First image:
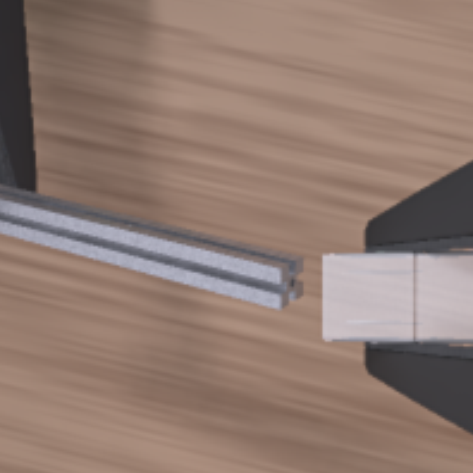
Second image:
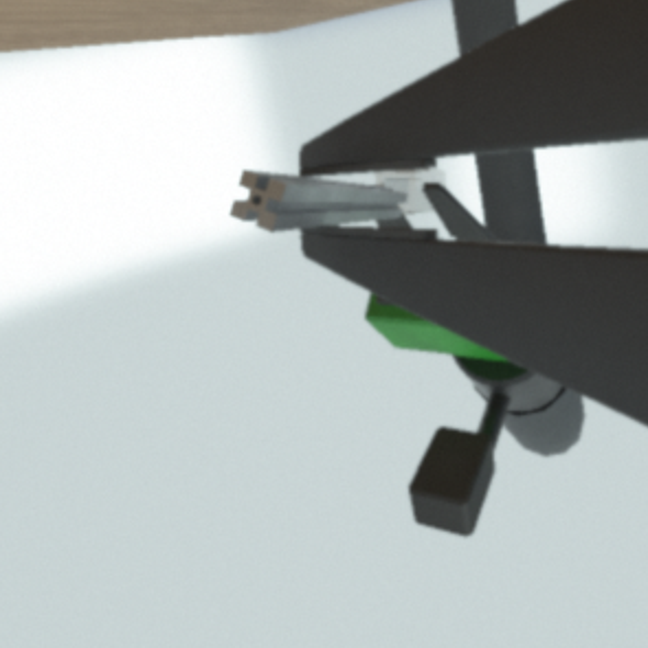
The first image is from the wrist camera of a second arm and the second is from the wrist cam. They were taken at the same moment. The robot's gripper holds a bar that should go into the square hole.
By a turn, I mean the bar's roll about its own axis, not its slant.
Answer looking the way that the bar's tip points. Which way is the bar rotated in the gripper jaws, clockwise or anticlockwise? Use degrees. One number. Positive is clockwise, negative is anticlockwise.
20

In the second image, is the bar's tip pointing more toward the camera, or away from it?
away
